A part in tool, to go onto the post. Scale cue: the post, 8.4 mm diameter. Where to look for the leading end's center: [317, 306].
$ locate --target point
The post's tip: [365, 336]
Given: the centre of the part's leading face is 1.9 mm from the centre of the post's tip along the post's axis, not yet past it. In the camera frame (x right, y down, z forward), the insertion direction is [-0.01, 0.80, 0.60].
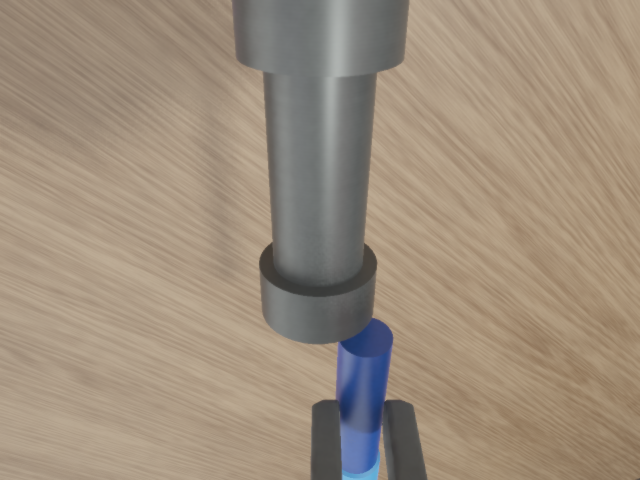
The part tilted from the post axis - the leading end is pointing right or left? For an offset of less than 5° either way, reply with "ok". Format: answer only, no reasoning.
ok
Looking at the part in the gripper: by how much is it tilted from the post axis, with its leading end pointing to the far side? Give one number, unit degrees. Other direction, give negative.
-5
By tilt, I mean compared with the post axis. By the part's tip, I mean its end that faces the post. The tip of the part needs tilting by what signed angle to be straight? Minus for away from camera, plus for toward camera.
-5°
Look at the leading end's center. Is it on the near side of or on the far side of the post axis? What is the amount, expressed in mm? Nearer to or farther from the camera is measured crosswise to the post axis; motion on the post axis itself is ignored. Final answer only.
3.8 mm to the far side
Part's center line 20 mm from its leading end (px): [318, 192]
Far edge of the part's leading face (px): [321, 274]
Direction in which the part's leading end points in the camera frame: [-0.01, 0.85, 0.53]
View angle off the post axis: 43°
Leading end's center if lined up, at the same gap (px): [366, 327]
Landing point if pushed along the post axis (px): [317, 315]
